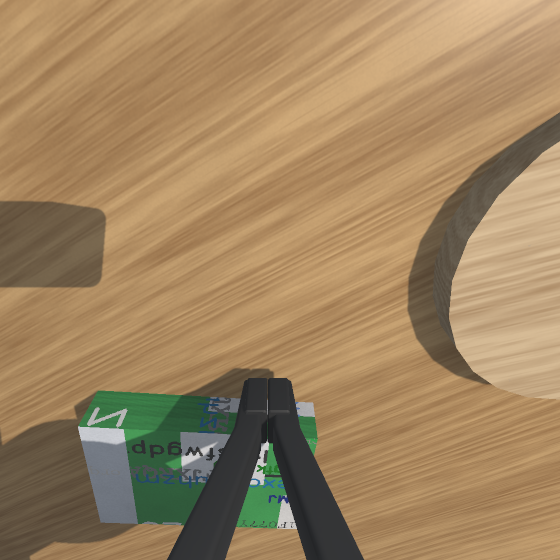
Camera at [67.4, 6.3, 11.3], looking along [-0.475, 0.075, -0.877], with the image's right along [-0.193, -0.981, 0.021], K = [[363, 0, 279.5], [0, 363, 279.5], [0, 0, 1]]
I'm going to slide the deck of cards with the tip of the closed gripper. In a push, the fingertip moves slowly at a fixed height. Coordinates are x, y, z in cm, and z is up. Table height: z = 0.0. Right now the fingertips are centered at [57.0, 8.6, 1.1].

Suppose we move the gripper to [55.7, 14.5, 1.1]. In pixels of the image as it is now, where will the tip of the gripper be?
[136, 436]

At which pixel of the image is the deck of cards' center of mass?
[204, 464]

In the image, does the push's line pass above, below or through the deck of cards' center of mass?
Above it

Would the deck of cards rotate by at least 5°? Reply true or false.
true
